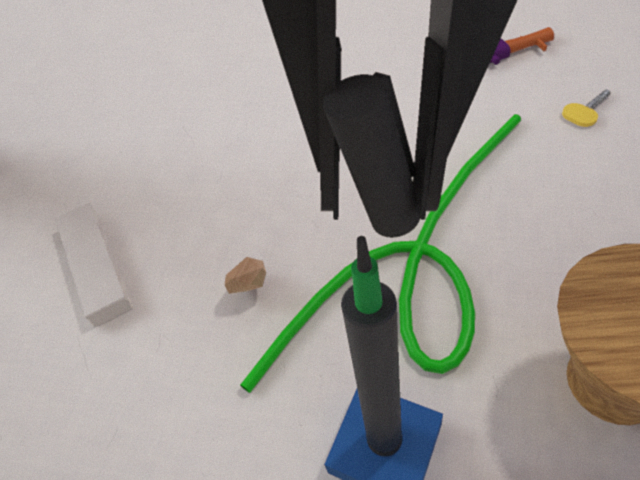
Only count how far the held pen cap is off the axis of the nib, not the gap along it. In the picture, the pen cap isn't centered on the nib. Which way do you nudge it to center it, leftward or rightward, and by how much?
Leftward, 8 mm

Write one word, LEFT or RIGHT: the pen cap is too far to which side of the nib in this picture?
RIGHT

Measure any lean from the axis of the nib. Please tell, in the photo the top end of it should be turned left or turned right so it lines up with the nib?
right

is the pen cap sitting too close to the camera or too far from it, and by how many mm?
too far from the camera, 1 mm
